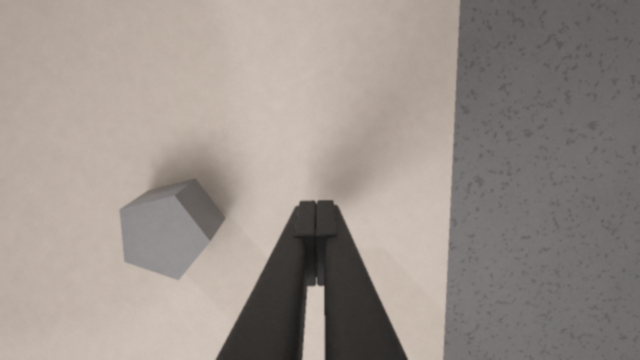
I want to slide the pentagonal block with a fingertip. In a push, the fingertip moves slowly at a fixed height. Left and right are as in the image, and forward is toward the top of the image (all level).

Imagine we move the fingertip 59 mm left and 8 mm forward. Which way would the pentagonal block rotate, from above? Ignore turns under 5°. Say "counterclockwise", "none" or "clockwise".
counterclockwise
